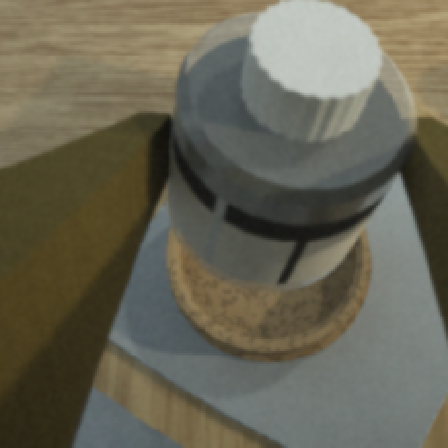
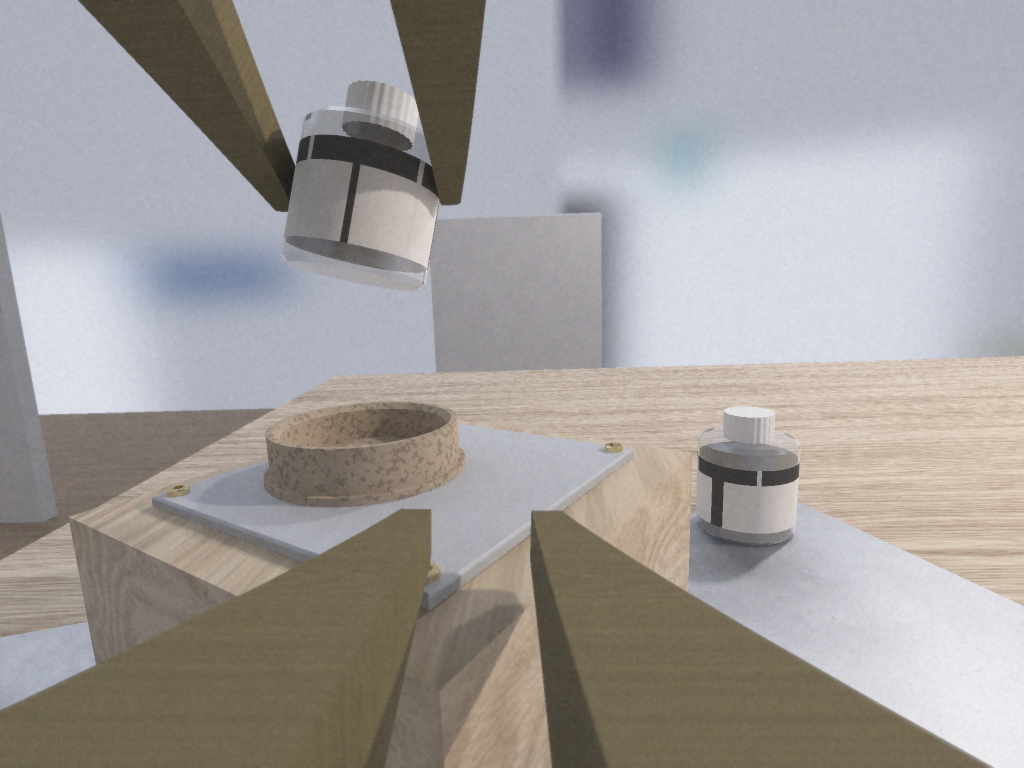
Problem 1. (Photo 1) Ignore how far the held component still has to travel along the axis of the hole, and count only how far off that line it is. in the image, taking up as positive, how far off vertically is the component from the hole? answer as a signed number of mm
-1.2 mm

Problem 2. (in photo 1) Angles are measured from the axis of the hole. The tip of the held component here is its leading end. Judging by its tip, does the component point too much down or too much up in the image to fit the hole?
down

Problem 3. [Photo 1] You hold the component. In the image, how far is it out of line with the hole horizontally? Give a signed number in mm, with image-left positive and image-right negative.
-0.8 mm

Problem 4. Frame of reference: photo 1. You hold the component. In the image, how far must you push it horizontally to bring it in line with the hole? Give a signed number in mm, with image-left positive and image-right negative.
+0.8 mm

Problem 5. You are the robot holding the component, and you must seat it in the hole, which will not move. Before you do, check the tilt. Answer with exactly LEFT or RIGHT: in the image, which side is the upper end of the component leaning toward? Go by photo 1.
RIGHT

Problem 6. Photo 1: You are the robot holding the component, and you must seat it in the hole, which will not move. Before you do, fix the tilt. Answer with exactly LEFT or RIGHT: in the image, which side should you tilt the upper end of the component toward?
LEFT
